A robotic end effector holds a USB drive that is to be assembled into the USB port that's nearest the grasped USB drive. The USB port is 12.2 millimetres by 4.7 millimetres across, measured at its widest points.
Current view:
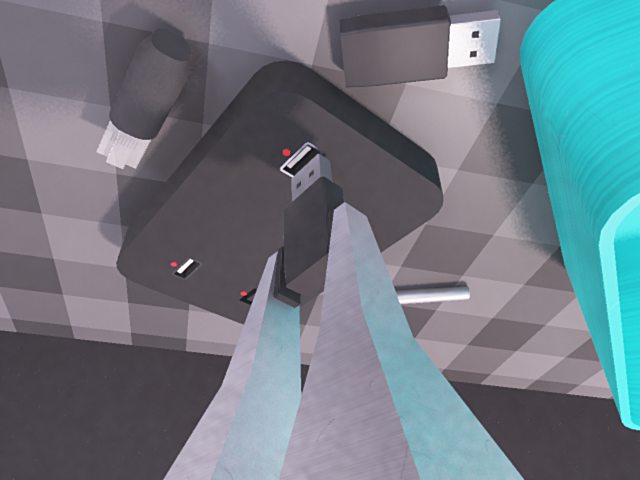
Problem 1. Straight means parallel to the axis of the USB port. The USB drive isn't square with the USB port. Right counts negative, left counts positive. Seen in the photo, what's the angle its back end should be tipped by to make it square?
4°
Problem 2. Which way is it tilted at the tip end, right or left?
left
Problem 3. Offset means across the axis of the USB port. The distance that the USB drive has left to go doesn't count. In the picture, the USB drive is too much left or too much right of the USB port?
Too much right
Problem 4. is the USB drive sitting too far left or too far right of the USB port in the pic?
too far right
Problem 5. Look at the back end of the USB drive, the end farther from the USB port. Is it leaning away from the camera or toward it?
Toward it
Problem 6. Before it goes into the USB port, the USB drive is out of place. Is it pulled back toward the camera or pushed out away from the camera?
Pushed out
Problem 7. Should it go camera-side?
Yes.
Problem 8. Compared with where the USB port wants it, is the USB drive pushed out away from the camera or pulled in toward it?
Pushed out
